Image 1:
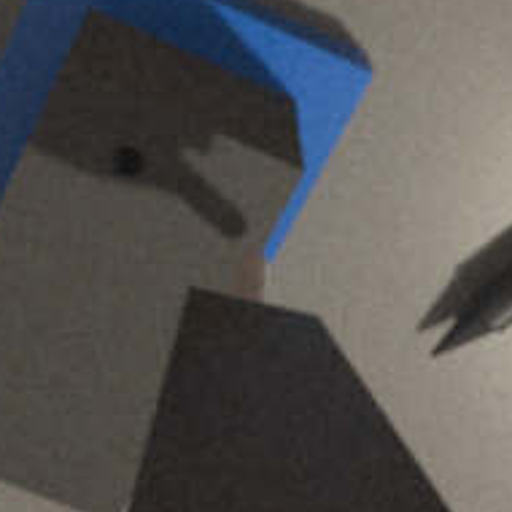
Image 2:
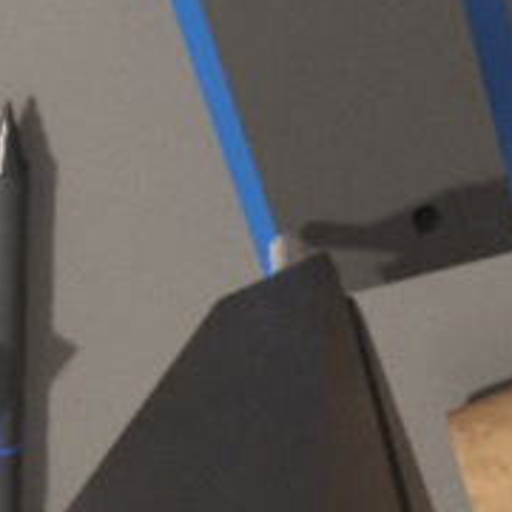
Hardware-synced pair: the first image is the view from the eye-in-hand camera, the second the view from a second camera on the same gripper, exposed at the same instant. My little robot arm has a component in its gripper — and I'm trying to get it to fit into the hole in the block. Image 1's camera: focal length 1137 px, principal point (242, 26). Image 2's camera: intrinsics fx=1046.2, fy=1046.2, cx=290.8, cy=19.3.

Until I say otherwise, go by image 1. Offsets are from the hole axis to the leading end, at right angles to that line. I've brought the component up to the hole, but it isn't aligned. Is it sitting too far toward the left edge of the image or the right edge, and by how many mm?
The right edge, 17.7 mm

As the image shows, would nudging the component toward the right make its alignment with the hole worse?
Yes

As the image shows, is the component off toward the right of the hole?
Yes

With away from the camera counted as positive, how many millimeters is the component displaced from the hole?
10.5 mm

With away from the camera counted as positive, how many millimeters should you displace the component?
-10.5 mm

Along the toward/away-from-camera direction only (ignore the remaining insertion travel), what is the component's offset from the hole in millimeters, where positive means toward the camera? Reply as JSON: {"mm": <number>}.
{"mm": -10.5}
